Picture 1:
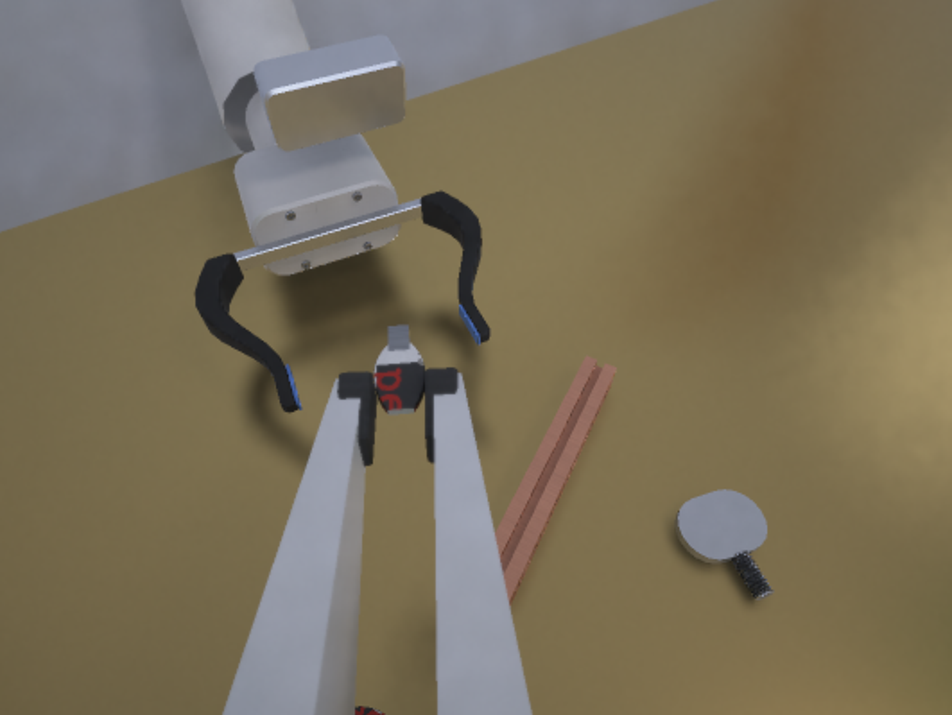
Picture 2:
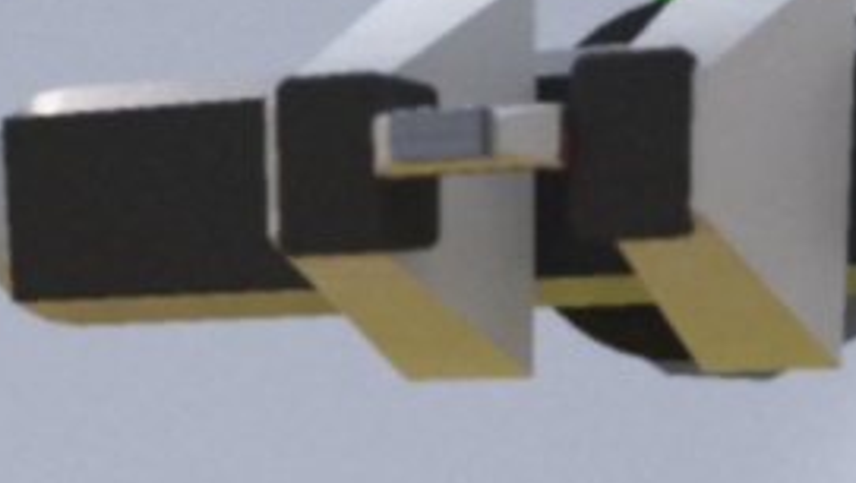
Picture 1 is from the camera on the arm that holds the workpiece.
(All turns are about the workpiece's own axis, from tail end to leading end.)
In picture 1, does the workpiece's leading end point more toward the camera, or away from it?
away
